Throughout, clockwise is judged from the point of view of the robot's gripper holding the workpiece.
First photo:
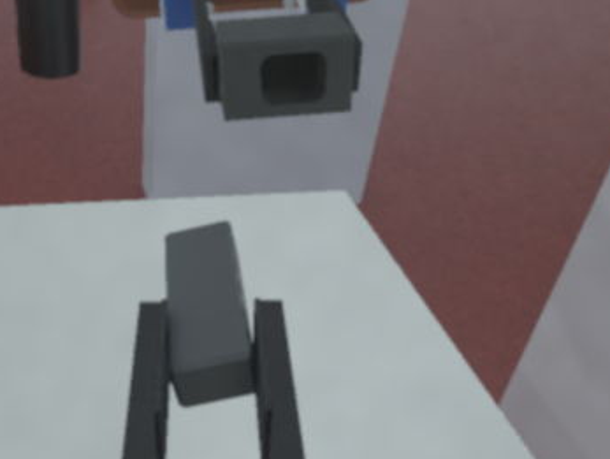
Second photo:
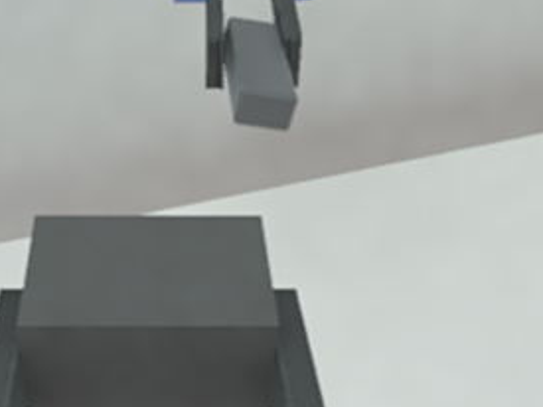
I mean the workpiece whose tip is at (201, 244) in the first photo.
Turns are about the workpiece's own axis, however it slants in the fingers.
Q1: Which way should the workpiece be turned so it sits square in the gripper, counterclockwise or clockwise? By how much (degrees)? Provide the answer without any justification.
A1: 12 deg clockwise
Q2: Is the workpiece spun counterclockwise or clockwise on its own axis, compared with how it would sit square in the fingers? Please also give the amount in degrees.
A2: 12 deg counterclockwise
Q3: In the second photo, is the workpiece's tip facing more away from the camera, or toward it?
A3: Toward
